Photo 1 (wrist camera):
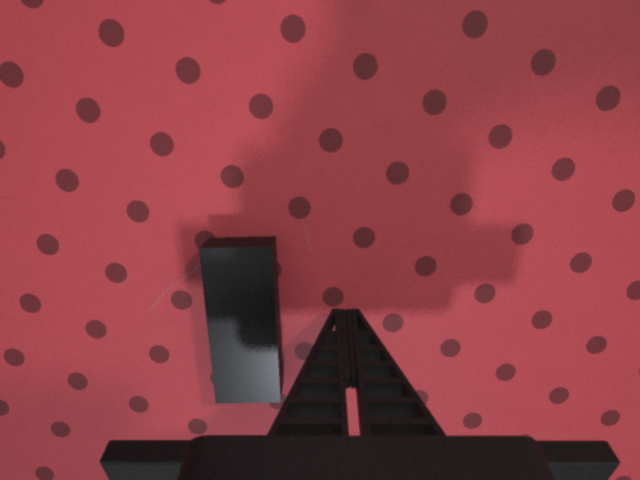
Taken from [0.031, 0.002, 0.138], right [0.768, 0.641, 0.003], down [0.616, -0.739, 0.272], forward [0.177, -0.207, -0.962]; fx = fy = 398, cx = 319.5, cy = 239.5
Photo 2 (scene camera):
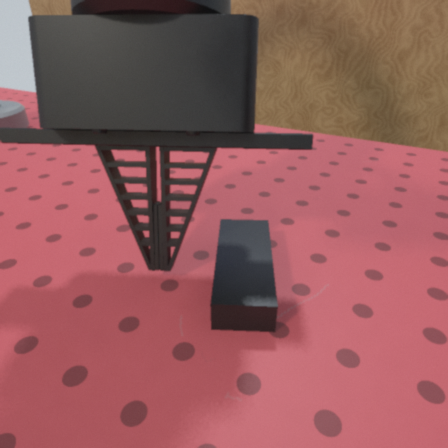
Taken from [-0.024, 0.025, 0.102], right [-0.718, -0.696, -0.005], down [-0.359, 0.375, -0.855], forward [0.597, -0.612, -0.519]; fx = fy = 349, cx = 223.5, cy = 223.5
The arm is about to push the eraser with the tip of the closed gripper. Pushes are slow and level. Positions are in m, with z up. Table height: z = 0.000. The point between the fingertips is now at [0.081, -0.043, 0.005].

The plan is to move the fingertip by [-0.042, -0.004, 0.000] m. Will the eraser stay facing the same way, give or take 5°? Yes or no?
No

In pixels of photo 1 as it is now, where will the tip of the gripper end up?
[246, 252]

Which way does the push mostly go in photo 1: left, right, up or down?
left

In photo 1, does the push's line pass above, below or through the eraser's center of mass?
Above it
